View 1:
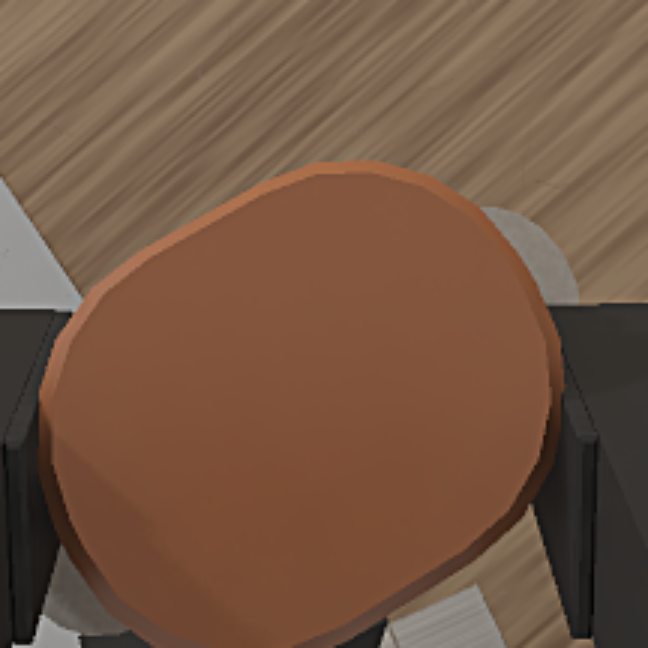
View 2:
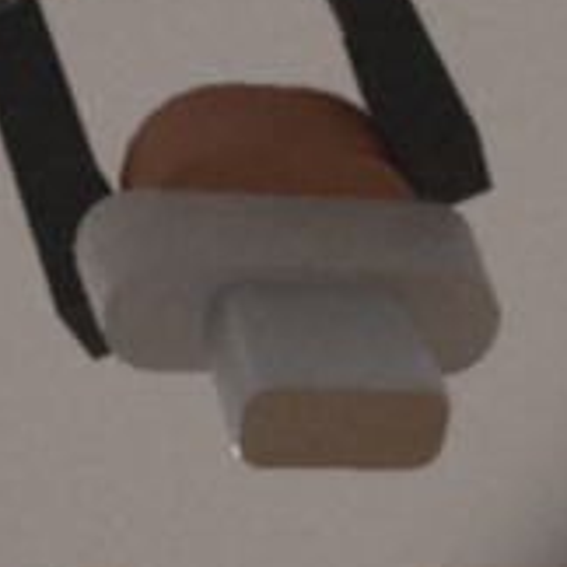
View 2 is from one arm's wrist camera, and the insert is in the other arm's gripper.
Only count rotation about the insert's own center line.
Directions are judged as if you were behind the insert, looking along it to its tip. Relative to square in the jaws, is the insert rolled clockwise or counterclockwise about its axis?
Counterclockwise
